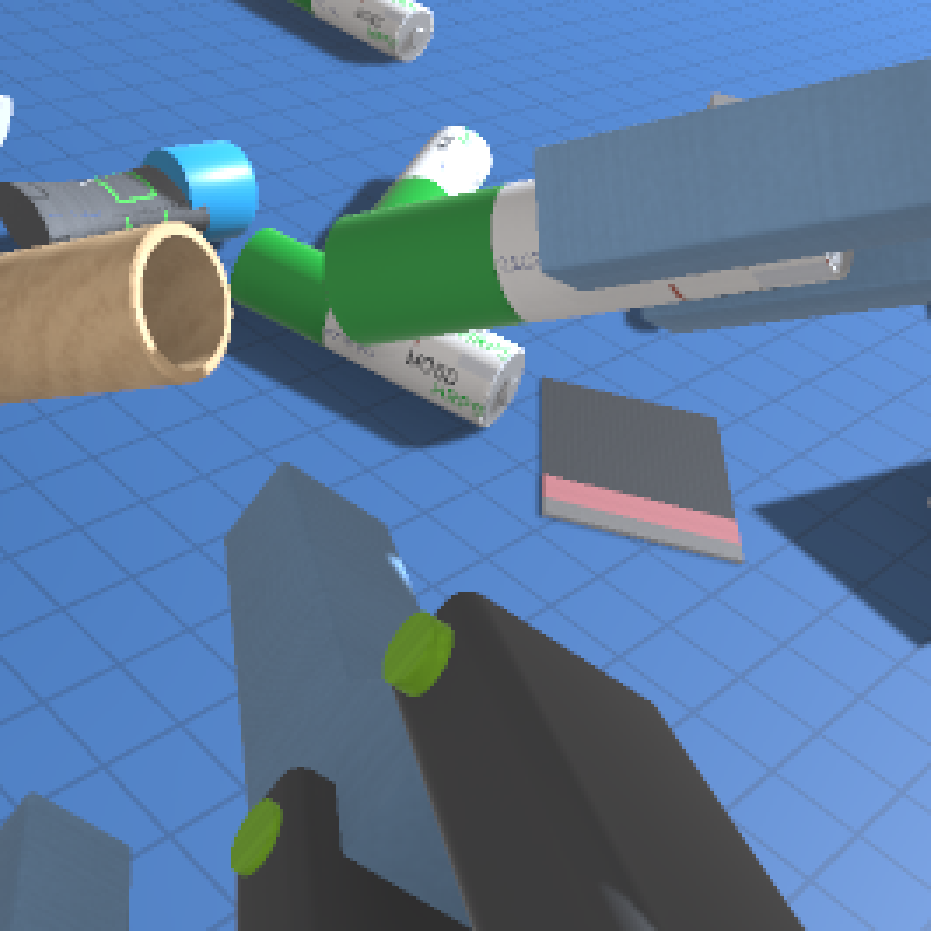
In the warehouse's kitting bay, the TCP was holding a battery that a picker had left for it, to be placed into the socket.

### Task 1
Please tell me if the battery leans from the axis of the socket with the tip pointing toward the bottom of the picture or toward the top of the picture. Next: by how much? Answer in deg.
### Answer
Down, 1 degree

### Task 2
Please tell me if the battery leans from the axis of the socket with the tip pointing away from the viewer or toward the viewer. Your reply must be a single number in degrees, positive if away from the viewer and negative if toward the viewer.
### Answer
-2

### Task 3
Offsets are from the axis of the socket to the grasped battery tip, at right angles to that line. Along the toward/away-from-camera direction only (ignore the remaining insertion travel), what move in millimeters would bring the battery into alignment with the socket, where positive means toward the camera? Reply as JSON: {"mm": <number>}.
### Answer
{"mm": 9}

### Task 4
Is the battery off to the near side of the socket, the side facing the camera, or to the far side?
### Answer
far

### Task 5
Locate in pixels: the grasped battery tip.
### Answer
x=355, y=281

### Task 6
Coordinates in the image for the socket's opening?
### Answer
x=185, y=301

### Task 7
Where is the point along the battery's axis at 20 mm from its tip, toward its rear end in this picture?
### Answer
x=525, y=252

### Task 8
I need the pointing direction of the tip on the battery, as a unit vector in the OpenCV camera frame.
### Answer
[-0.80, 0.15, 0.58]

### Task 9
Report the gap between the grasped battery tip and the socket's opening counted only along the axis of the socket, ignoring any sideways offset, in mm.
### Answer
16 mm

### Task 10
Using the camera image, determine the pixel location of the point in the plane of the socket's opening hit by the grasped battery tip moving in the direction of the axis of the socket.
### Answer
x=235, y=298

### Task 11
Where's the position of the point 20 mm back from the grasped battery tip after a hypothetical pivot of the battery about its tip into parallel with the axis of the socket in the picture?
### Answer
x=523, y=256
